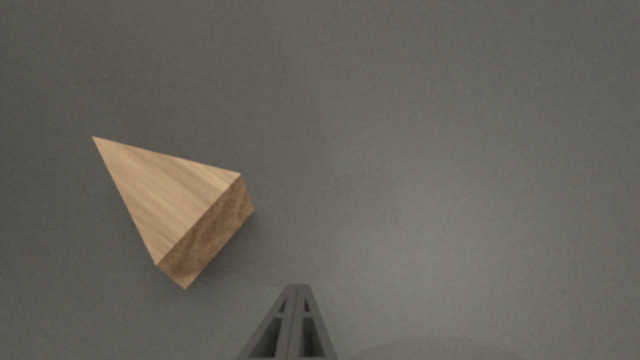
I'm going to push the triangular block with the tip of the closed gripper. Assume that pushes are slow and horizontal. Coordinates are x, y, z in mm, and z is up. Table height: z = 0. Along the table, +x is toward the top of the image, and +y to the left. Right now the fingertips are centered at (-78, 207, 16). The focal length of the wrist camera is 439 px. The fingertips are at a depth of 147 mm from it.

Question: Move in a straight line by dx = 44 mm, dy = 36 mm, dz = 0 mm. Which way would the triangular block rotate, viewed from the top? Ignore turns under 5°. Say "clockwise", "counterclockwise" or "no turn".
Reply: counterclockwise

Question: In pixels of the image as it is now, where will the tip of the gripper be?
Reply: (206, 187)

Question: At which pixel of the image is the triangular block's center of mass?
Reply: (175, 207)
